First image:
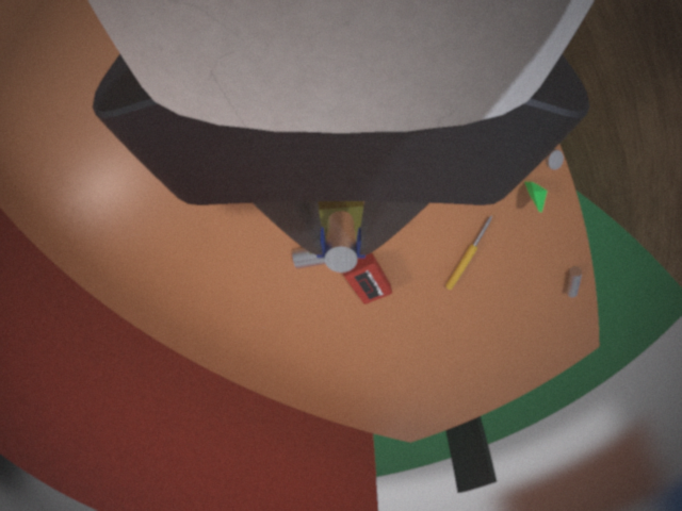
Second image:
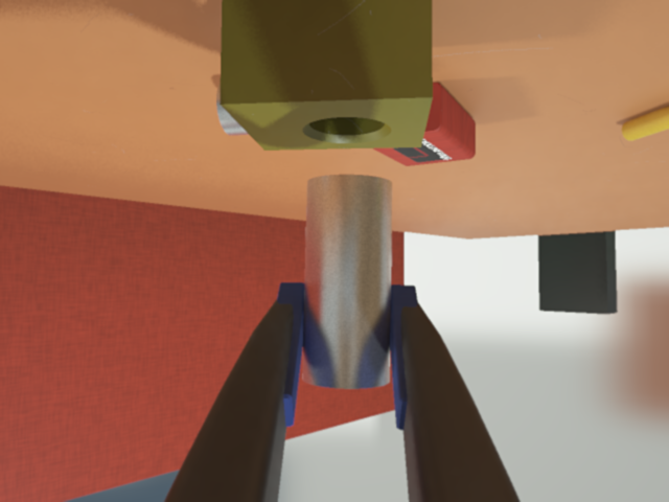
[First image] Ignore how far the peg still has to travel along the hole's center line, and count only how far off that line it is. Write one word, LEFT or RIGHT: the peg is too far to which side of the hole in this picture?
RIGHT
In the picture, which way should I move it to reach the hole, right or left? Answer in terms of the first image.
left
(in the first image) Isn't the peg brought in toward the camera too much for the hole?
Yes
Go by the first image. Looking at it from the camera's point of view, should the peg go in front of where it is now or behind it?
behind
